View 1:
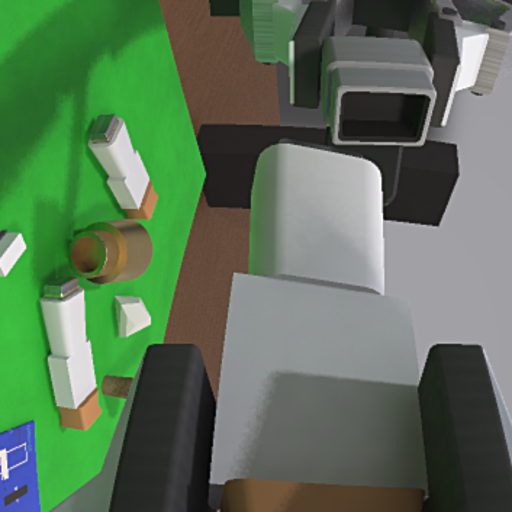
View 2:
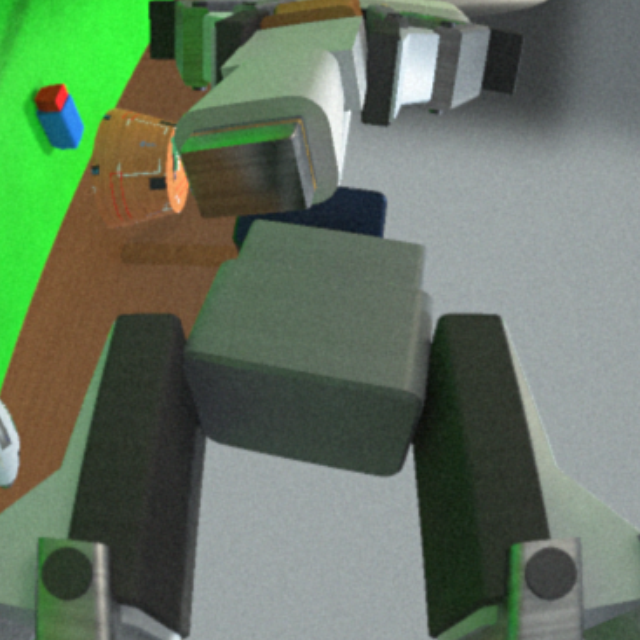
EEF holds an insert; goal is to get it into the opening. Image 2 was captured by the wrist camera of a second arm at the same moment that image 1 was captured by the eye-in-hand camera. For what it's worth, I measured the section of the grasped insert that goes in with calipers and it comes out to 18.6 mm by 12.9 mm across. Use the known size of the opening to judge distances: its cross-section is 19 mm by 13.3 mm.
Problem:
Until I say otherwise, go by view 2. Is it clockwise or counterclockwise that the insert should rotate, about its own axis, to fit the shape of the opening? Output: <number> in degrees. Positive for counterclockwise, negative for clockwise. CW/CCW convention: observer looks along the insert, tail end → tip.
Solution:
12
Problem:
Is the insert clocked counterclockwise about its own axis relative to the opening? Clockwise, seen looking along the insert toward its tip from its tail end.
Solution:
no
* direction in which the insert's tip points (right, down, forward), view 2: [-0.15, 0.68, -0.72]
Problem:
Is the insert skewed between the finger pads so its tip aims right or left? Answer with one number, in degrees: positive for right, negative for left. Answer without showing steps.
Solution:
0
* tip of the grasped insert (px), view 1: (315, 166)
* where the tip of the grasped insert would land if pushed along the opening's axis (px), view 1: (312, 136)
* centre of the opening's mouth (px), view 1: (383, 118)
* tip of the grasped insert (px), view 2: (243, 180)
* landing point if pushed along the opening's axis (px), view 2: (219, 229)
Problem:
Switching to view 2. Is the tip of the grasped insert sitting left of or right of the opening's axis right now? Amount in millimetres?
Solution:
17.7 mm left
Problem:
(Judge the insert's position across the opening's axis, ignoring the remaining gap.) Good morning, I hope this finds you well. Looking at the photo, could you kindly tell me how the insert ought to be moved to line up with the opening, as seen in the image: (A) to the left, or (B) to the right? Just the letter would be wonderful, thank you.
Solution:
B
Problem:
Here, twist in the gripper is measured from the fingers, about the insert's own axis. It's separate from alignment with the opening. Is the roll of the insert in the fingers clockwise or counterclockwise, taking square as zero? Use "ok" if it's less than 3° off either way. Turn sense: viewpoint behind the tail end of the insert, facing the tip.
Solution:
clockwise
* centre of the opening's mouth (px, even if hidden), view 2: (337, 276)
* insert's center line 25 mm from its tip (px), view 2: (275, 117)
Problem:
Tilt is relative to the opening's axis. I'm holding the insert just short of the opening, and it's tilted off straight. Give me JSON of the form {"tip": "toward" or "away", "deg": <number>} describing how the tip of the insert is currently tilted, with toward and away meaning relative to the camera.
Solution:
{"tip": "toward", "deg": 8}
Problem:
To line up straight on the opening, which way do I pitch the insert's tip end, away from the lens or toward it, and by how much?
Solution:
Away from the lens, 8°
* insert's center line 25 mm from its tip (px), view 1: (314, 242)
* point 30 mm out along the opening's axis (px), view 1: (406, 208)
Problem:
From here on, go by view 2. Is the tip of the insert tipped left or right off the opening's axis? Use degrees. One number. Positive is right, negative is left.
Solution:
2
